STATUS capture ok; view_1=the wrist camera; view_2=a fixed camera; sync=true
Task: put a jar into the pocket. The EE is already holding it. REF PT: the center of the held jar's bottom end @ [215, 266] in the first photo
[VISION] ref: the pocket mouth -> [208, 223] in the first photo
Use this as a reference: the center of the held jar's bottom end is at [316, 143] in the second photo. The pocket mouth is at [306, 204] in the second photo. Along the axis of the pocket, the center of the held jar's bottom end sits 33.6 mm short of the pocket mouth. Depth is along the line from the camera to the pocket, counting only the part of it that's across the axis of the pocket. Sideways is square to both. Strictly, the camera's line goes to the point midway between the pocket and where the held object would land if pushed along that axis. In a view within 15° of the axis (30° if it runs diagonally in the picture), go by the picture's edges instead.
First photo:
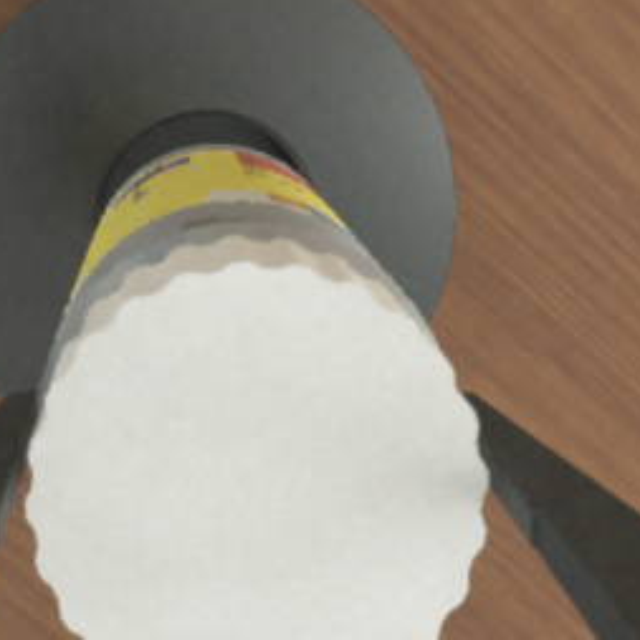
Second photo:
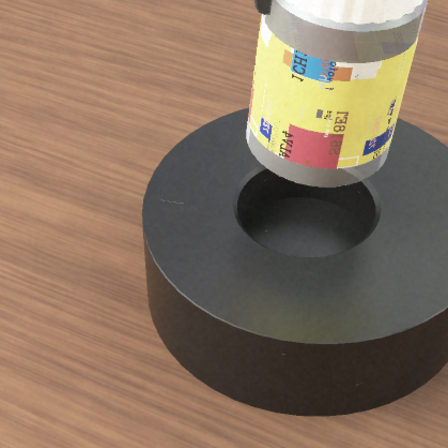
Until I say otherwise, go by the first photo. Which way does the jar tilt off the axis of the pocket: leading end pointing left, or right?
Right

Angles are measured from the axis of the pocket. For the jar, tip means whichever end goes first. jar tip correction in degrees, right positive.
-4.7
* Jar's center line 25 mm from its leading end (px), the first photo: [222, 303]
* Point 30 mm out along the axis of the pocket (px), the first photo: [223, 253]
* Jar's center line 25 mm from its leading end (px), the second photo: [325, 95]
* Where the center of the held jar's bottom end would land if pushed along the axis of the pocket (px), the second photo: [310, 200]
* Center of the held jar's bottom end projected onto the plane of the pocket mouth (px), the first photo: [198, 230]

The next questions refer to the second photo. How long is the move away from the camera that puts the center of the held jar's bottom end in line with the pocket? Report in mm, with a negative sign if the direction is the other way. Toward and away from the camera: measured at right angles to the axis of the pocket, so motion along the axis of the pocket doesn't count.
-2.9
